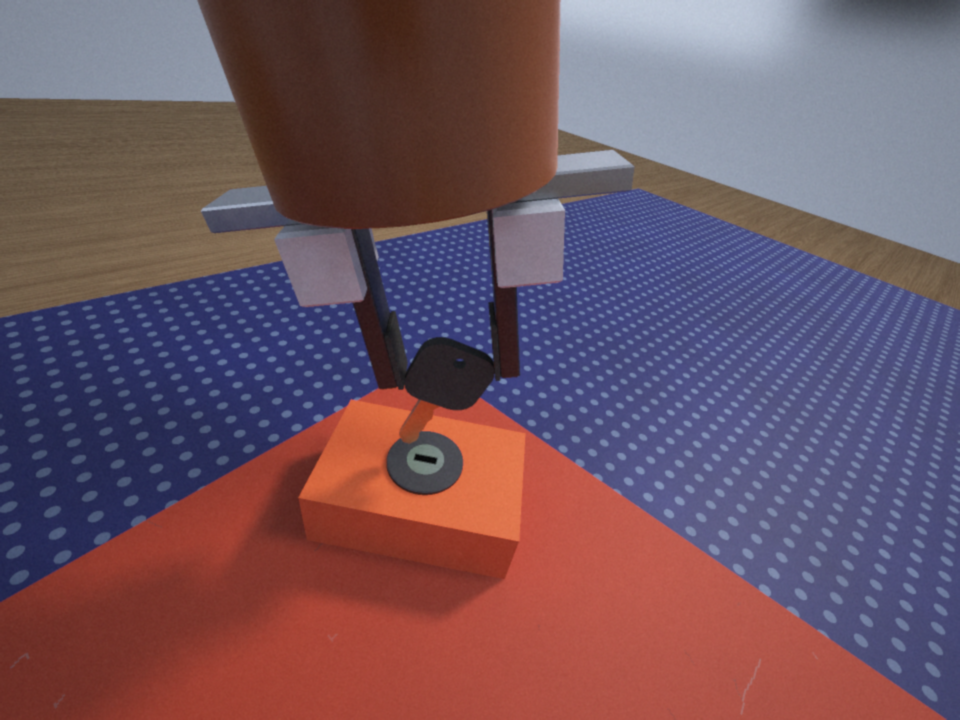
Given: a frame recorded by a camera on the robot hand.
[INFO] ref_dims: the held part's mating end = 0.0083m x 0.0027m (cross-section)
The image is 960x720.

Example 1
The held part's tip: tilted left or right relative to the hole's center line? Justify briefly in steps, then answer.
Tip at (406, 439)
30 mm back along its center line: (440, 388)
If it were straight, that would be at (410, 379)
The difference has a component of 31.4 px right
At about 3.05 px/mm, that's 31.4 / 3.05 = 10.3 mm
Its tail end leans asin(10.3 / 30) = 20° that way, so its tip points left
So: left

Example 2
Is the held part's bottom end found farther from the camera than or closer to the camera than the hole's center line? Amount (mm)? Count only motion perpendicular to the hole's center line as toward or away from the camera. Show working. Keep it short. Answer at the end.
Tip at (406, 439), hole at (425, 459)
Gap along the axis ≈ 9.4 mm
Pushed straight in, it lands at (405, 455)
Its miss has a component of 2.1 px farther from the camera
Scale that way ≈ 2.09 px/mm
Offset = 2.1 / 2.09 = 1.0 mm
So: 1.0 mm farther

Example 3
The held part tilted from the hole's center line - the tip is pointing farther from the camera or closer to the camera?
farther

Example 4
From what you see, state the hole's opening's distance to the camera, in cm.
17.2 cm

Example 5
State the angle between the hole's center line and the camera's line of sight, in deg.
38

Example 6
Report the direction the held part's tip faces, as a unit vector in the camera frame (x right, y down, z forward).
[-0.47, 0.67, 0.57]

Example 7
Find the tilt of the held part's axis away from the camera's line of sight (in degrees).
42
